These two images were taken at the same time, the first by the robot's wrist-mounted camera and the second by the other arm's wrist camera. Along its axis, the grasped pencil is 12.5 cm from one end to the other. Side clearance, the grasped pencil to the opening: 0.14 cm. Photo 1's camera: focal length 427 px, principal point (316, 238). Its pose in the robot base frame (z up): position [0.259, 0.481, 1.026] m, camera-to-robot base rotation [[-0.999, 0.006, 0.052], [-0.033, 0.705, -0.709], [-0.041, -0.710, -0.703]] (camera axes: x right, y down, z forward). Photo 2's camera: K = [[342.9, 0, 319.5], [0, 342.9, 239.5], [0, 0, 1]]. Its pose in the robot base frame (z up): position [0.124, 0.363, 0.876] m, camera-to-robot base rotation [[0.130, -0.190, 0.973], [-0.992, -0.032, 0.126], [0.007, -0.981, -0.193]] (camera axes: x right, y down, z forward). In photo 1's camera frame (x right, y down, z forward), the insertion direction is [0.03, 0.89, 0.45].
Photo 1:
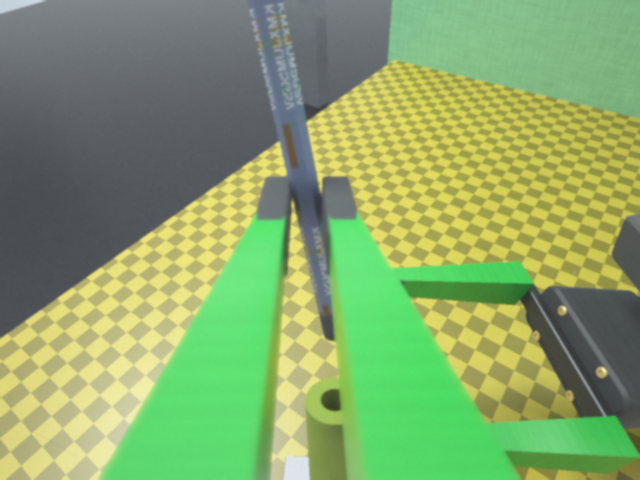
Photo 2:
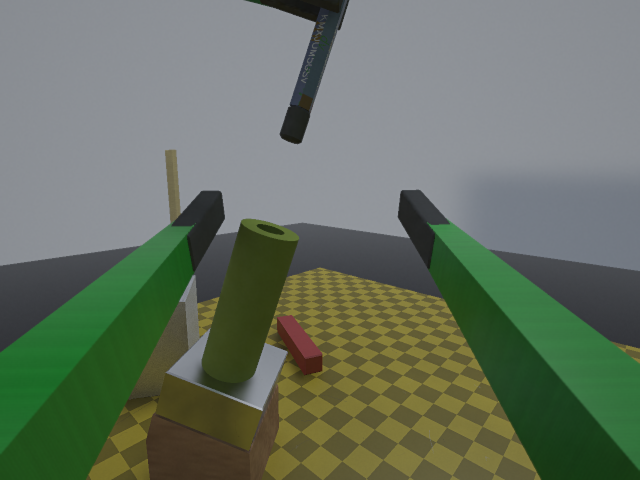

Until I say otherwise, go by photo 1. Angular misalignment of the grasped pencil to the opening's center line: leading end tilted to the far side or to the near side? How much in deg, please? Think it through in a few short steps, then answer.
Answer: If it were straight, the grasped pencil would be seen about 51° from end-on
It's seen about 50° from end-on
Its rear end leans 51 - 50 = 1° to the near side, so its leading end points to the far side
Final answer: Far side, 1°
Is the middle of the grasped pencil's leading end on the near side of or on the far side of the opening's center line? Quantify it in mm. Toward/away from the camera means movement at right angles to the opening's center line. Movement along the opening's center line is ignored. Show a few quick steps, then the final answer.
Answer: Photo 1: leading end at (336, 335), opening at (334, 399)
Photo 2: leading end at (289, 140), opening at (270, 229)
Let g be the gap along the axis, d the offset away from photo 1's camera, and s the offset to the right in photo 1
s ≈ 0.8 mm
In photo 1 it looks 22.6 mm out along the axis: 0.68 g + 0.73 d = 22.6
In photo 2 it looks 35.3 mm out along the axis: 0.97 g - 0.05 d - 0.23 s = 35.3
Solving: g = 36.4 mm, d = -3.0 mm
Final answer: Near side, 3.0 mm
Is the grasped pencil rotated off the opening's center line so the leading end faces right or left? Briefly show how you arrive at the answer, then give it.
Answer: Leading end at (336, 335)
50 mm back along its center line: (310, 215)
If it were straight, that would be at (334, 212)
The difference has a component of 24.1 px left
At about 3.1 px/mm, that's 24.1 / 3.1 = 7.8 mm
Its rear end leans asin(7.8 / 50) = 9° that way, so its leading end points right
Final answer: Right
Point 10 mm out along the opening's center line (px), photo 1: (334, 381)
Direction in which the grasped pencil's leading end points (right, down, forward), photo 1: [0.18, 0.88, 0.45]
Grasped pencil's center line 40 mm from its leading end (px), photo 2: (322, 39)
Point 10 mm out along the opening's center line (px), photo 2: (277, 206)
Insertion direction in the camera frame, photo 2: [-0.32, 0.92, 0.22]
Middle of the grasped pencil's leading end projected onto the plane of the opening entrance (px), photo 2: (263, 227)
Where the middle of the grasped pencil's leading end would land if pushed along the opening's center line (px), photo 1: (336, 405)
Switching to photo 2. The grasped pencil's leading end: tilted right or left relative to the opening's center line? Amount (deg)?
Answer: Left, 1°
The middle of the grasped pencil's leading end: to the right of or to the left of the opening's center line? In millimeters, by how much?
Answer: Left, 2.9 mm
